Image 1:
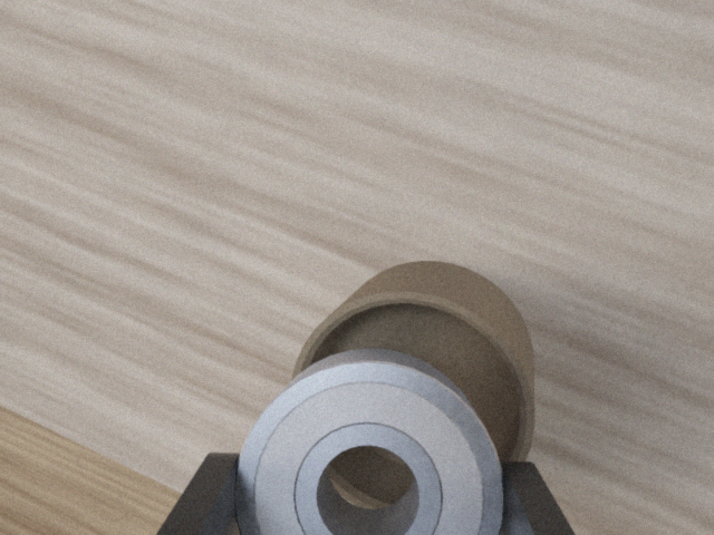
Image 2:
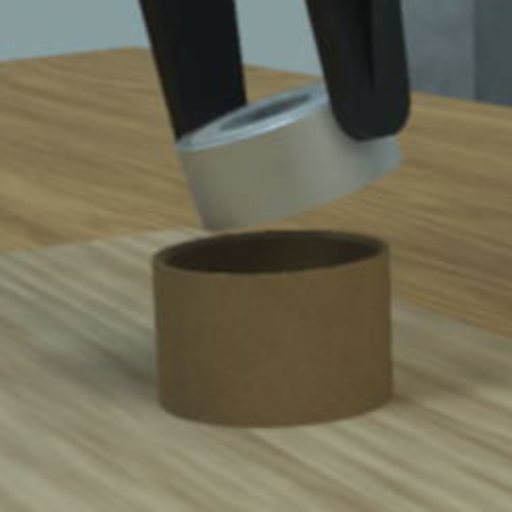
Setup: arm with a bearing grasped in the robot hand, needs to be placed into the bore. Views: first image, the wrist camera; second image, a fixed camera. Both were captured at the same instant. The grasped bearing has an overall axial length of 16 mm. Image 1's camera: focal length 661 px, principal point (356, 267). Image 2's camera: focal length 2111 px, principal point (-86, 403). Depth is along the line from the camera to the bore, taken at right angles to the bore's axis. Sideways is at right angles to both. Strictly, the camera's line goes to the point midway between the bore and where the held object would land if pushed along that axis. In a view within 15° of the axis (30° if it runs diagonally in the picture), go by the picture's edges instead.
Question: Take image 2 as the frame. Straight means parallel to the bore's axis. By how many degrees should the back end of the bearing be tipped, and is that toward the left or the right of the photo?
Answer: 17°, toward the right.
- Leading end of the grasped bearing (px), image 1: (371, 464)
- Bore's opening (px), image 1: (406, 411)
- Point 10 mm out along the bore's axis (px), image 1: (395, 437)
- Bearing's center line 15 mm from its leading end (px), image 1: (367, 495)
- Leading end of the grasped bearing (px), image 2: (301, 191)
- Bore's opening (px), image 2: (269, 251)
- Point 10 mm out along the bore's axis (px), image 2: (267, 196)
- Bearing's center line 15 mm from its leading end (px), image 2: (273, 112)
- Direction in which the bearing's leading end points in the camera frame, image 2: [0.36, 0.91, 0.21]
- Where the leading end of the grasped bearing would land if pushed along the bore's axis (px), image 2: (303, 249)
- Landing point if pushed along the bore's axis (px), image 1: (385, 435)
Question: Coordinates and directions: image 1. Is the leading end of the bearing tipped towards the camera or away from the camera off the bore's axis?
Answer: Away
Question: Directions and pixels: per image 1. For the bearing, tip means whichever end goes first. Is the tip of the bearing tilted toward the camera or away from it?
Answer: away
